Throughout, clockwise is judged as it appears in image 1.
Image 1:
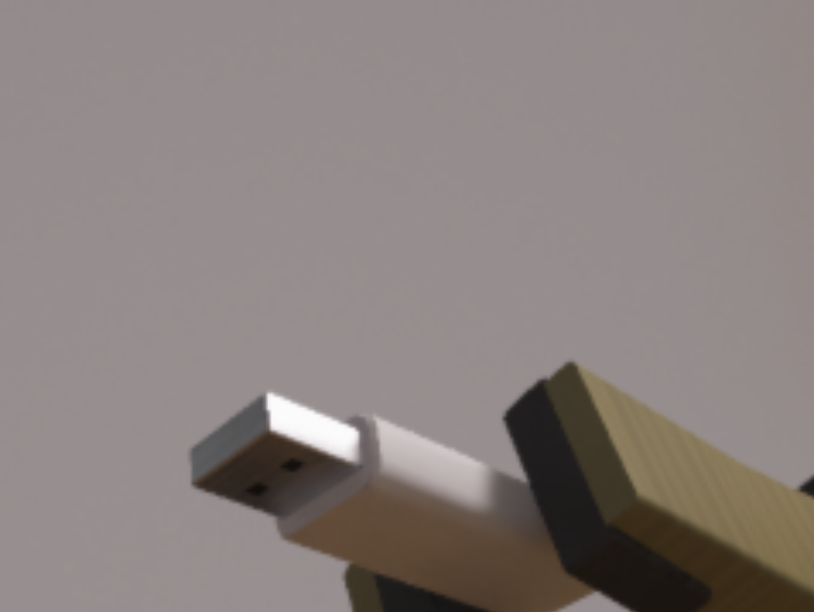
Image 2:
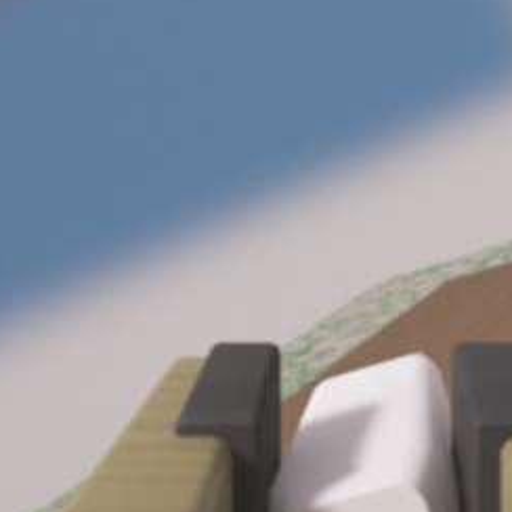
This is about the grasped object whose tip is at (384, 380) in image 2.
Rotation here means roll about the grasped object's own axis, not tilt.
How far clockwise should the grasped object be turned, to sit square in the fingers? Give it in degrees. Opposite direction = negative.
-16
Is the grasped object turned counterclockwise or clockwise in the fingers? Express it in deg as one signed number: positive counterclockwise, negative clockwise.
-16
